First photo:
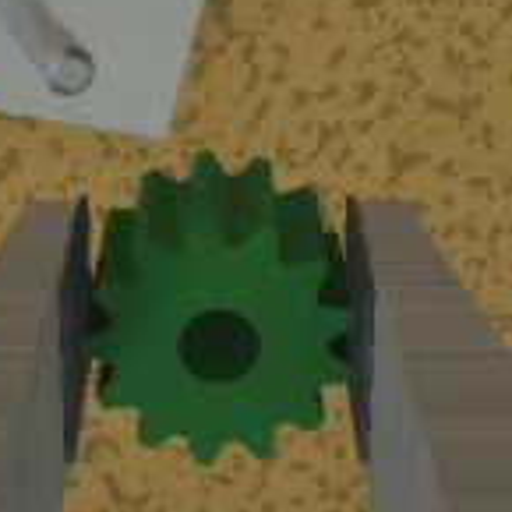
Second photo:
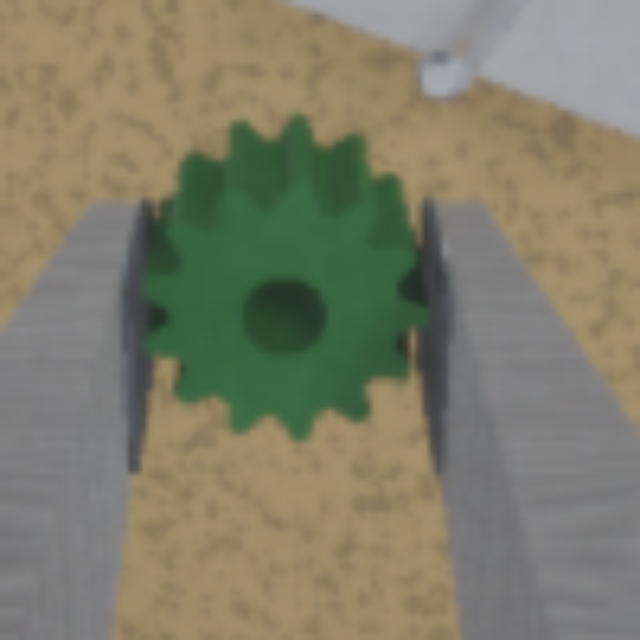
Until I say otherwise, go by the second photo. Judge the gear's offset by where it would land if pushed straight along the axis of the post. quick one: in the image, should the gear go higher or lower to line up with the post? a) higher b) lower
b
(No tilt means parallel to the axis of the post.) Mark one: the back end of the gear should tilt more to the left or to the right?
left
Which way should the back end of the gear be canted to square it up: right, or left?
It should be canted left.
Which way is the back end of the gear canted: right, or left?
It's canted right.
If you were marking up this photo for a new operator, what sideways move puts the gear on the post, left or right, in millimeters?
Right, 1 mm
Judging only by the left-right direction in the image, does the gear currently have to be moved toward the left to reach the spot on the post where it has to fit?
No
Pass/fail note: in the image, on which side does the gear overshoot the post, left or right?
Left
